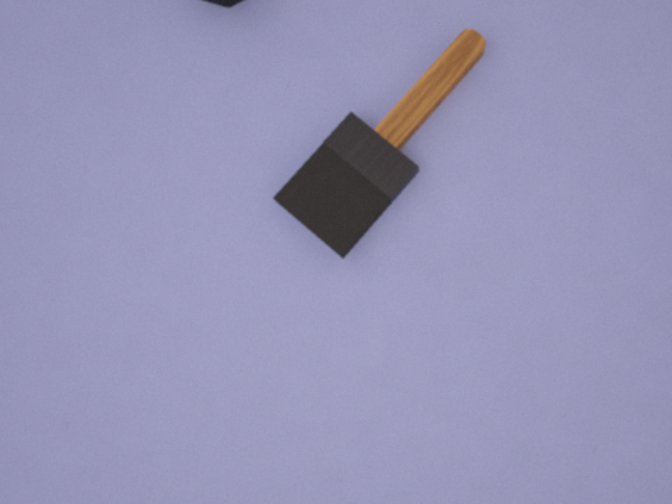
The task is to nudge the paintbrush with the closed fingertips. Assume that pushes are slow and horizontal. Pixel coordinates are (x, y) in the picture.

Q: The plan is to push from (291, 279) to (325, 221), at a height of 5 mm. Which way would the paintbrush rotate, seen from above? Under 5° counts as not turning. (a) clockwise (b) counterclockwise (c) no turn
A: c
